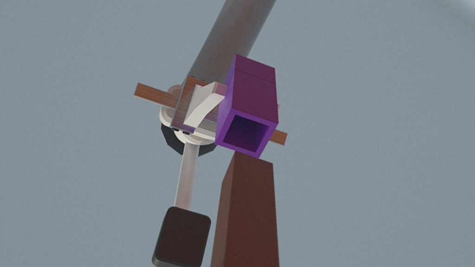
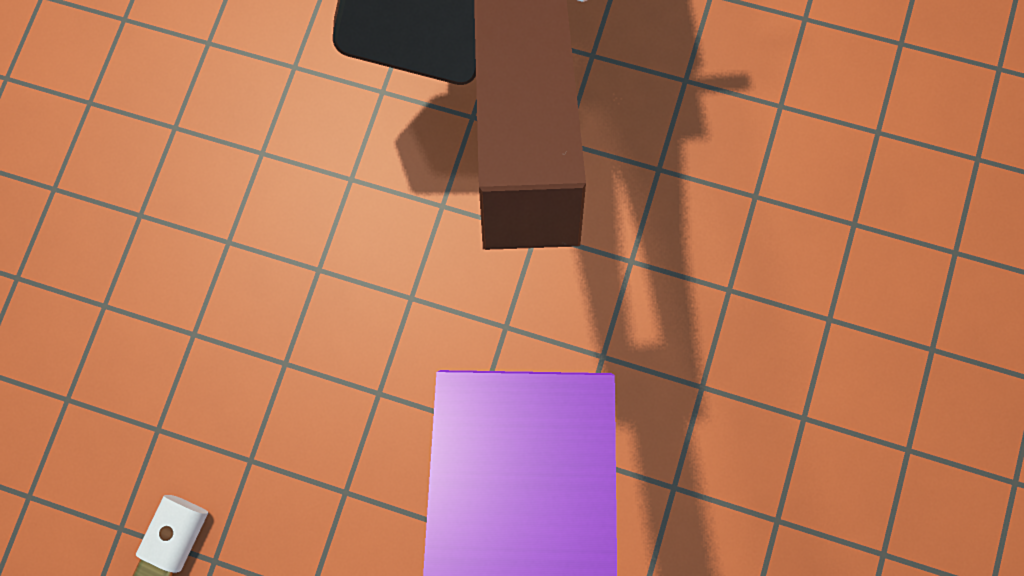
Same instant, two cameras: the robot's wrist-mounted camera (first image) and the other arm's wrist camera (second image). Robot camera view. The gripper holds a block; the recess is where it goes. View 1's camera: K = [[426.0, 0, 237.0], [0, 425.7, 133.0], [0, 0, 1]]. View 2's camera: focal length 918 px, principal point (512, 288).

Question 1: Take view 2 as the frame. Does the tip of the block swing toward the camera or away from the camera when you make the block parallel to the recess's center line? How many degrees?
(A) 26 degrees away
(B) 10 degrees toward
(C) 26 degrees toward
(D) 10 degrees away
D

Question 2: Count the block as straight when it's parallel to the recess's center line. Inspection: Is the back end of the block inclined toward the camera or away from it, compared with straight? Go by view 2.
The back end is inclined 10° away from the camera.

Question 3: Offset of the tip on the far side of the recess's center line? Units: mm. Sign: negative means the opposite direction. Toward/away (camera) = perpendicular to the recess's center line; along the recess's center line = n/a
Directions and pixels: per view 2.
3.0

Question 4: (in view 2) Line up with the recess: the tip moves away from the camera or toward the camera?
Toward

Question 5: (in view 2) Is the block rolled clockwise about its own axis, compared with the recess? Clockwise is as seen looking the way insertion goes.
No

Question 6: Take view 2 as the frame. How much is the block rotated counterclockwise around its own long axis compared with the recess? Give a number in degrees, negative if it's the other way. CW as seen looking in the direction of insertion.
2

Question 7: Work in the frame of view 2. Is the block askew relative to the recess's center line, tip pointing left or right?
Right

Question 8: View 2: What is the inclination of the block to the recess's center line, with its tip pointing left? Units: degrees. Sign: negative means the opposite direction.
-4
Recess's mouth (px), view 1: (245, 134)
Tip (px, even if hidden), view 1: (247, 172)
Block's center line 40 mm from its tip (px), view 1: (244, 239)
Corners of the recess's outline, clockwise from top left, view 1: (235, 114), (270, 126), (255, 152), (222, 141)
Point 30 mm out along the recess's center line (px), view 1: (244, 180)
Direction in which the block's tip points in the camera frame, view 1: [0.04, -0.44, 0.90]
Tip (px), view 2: (532, 220)
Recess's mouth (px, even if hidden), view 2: (527, 395)
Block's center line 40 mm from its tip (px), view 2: (520, 39)
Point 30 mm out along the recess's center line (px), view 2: (532, 202)
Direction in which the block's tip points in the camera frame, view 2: [0.04, 0.84, -0.55]
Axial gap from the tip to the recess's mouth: 28.5 mm
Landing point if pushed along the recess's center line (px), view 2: (527, 401)
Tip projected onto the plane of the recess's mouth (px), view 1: (248, 129)
